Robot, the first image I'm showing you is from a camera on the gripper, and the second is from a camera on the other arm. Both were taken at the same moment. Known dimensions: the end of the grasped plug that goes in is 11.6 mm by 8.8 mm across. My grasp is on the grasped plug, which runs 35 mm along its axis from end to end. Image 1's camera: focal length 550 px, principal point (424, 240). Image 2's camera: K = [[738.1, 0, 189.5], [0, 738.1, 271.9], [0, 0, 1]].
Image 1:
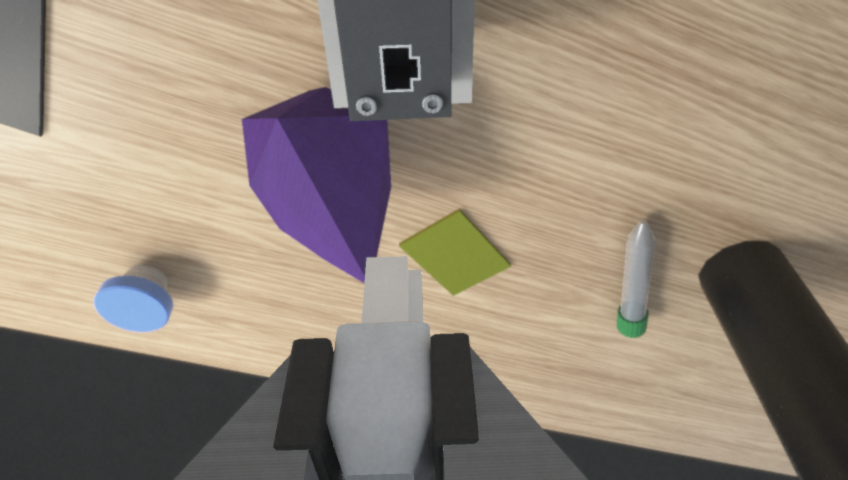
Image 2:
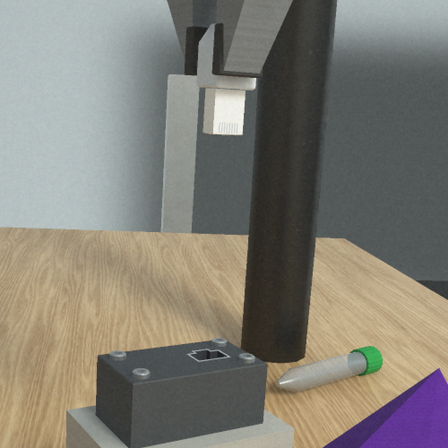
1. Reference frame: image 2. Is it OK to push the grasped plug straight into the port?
Yes. It's lined up and straight, so guide it straight in.
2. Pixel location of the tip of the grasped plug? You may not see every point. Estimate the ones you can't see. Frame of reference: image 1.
(389, 280)
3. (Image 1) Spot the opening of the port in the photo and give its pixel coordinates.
(396, 69)
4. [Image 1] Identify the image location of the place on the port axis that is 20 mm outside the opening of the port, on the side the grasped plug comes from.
(395, 105)
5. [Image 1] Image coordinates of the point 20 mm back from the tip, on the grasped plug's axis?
(386, 383)
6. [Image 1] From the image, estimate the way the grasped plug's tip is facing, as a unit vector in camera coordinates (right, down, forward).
[-0.02, -0.68, 0.73]
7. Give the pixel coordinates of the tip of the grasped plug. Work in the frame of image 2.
(222, 134)
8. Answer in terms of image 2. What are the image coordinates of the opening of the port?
(208, 355)
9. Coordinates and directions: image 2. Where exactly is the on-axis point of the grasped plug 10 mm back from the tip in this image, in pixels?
(224, 103)
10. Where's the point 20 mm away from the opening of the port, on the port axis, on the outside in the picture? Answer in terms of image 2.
(212, 302)
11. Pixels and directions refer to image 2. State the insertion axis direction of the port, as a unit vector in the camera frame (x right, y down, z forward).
[-0.05, 0.97, 0.23]
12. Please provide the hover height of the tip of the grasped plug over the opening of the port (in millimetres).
79
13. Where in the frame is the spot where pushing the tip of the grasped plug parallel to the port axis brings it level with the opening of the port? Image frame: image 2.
(208, 355)
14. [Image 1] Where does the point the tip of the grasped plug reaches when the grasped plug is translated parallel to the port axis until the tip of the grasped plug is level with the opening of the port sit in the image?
(396, 69)
